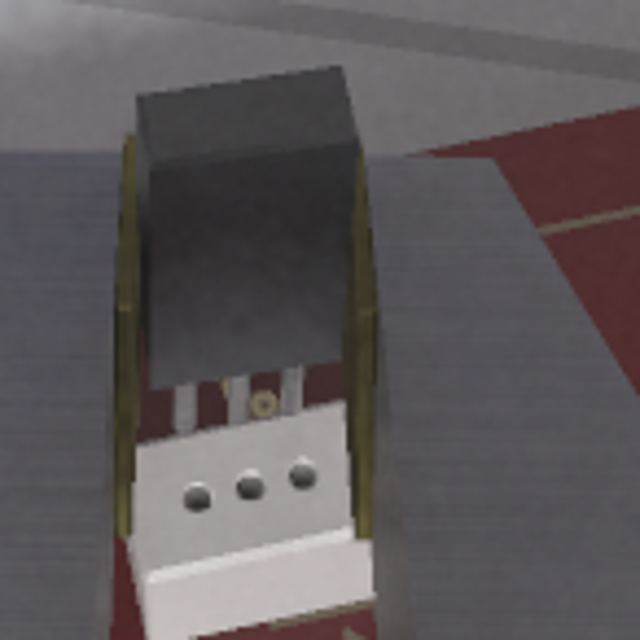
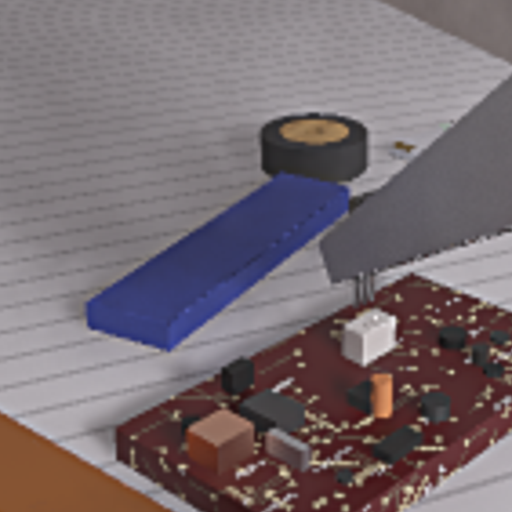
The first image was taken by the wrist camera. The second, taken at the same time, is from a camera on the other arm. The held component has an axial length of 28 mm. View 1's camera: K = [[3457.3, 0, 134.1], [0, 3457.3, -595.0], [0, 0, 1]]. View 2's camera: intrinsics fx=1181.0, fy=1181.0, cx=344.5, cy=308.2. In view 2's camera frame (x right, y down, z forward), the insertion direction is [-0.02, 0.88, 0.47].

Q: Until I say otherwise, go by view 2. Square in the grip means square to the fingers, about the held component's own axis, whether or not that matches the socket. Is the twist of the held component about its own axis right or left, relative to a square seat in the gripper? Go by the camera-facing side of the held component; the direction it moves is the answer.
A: right
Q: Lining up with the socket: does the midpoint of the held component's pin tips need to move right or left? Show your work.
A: Bottom at [363, 304], socket at [369, 321]
Gap along the axis ≈ 3.9 mm
Pushed straight in, it lands at [363, 318]
Its miss has a component of 6.4 px left
Scale that way ≈ 4.18 px/mm
Offset = 6.4 / 4.18 = 1.5 mm
So: right
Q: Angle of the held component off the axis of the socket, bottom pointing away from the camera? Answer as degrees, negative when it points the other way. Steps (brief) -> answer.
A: If it were straight, the held component would be seen about 62° from end-on
It's seen about 64° from end-on
Its rear end leans 64 - 62 = 2° away from the camera, so its bottom points toward the camera
So: -2
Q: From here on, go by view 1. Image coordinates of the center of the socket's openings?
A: [250, 486]
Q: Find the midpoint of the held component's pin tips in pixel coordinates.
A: [237, 415]
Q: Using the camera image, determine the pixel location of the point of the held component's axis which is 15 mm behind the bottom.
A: [242, 261]
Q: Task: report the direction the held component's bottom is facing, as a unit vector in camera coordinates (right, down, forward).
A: [0.01, 0.66, 0.75]
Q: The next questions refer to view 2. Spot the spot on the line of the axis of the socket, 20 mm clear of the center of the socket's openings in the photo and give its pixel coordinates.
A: [372, 245]
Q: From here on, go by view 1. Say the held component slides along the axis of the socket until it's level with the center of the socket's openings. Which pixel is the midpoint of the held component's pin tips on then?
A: [238, 449]
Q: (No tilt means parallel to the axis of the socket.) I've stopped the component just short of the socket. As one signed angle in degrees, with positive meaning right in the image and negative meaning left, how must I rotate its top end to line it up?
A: -2°
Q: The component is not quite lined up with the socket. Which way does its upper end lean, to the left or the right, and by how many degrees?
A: To the right, 2°
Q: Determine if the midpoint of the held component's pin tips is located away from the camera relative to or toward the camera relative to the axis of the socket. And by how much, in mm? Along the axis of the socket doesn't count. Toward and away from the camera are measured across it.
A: away, 1.8 mm
